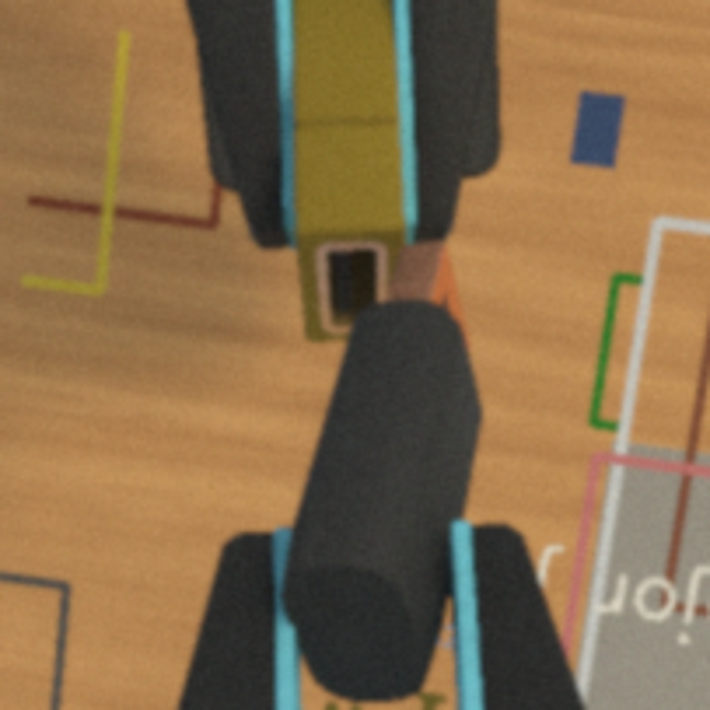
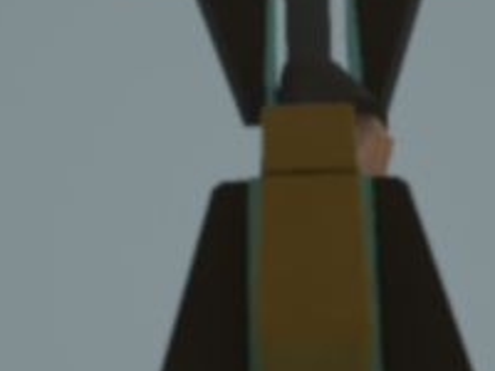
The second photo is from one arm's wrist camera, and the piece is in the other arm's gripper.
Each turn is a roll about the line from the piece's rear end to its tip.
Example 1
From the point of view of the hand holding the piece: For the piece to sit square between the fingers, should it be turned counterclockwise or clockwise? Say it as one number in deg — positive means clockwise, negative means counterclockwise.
+13

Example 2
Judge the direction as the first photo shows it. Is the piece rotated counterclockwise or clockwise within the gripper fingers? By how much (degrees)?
13° counterclockwise

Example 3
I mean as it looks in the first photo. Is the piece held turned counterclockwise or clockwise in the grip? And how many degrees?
13° counterclockwise
